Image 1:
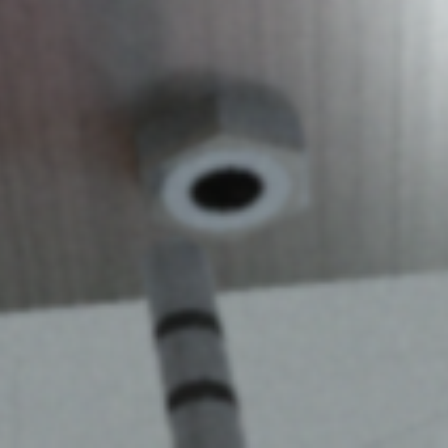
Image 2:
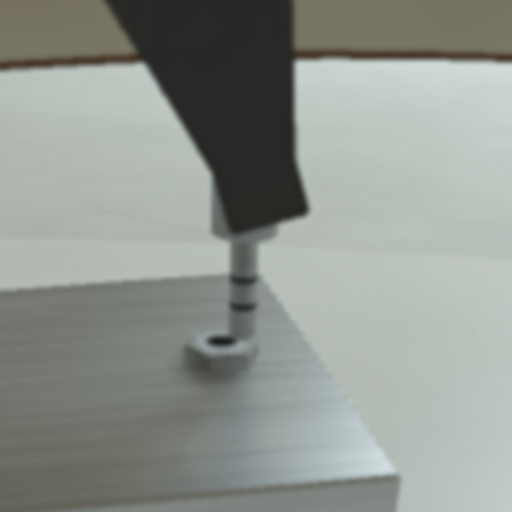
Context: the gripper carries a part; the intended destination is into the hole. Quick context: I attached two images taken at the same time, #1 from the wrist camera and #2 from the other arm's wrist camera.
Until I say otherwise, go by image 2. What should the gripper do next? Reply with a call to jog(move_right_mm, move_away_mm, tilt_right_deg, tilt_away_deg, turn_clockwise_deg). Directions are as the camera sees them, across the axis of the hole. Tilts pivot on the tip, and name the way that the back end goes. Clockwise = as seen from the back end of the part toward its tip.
jog(-2.6, 2.8, 0, 0, 0)
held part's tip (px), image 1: [172, 251]
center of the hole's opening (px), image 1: [226, 189]
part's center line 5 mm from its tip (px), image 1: [190, 345]
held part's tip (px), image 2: [241, 337]
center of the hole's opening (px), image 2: [221, 341]
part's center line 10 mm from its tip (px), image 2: [243, 262]
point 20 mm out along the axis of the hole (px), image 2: [223, 192]
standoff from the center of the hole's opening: 2 mm
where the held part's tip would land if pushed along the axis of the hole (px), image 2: [241, 351]
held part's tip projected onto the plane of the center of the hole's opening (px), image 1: [165, 217]
